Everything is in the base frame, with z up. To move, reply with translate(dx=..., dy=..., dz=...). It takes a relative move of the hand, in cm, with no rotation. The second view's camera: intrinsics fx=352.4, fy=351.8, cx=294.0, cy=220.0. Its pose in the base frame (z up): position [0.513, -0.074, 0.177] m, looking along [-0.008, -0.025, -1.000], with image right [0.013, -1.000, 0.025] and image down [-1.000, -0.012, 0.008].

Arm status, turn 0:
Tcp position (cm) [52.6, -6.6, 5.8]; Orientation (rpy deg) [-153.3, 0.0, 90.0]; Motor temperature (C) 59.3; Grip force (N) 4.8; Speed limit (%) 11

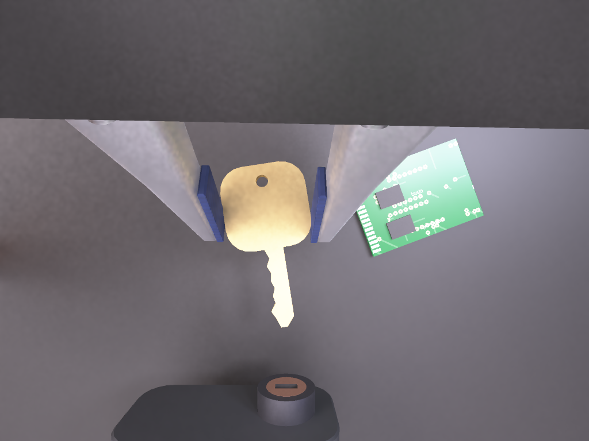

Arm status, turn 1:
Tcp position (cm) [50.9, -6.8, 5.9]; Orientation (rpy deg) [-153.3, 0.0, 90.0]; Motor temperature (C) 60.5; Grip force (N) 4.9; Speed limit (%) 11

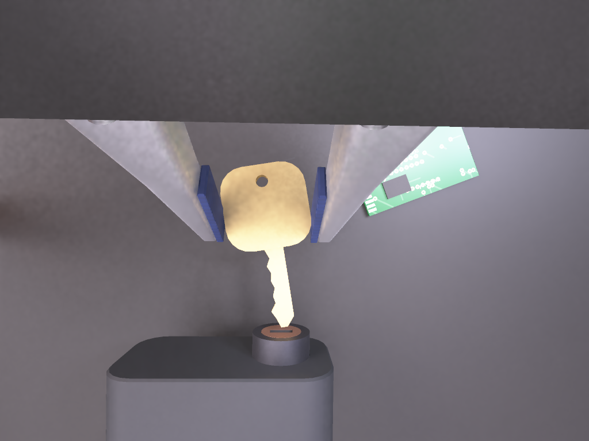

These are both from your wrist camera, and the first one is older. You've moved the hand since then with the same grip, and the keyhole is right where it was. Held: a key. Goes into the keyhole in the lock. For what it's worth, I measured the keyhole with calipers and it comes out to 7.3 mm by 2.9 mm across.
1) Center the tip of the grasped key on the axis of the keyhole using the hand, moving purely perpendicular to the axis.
translate(dx=0.0, dy=0.1, dz=-0.1)
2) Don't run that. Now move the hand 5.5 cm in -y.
translate(dx=0.0, dy=-5.5, dz=0.0)
